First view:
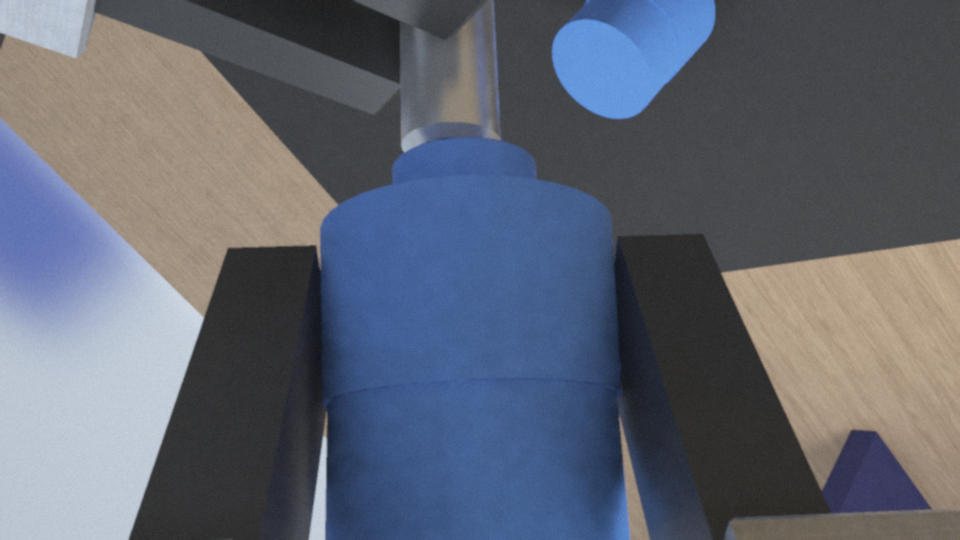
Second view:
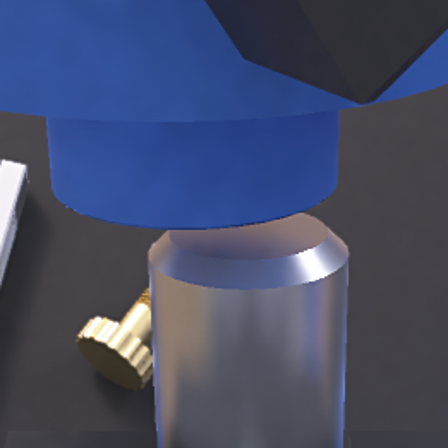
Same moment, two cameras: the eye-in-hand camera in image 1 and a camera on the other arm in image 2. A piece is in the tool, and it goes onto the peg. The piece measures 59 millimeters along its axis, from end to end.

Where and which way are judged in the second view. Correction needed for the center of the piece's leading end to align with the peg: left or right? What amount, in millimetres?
right, 4.4 mm
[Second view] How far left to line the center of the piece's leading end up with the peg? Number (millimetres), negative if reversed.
-4.4
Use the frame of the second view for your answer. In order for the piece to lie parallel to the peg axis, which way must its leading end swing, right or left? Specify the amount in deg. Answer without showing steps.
0 deg
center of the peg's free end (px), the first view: [451, 154]
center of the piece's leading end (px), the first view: [464, 168]
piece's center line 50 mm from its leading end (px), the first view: [475, 482]
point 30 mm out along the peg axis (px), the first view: [457, 326]
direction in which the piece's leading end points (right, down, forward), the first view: [-0.04, -0.96, 0.29]
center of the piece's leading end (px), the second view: [194, 183]
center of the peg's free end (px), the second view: [248, 231]
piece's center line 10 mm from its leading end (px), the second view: [191, 60]
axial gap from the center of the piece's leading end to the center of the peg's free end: 4.3 mm
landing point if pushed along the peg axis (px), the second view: [196, 233]
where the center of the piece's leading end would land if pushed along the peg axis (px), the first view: [463, 144]
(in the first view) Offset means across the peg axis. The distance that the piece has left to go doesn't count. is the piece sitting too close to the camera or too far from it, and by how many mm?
too close to the camera, 3.9 mm
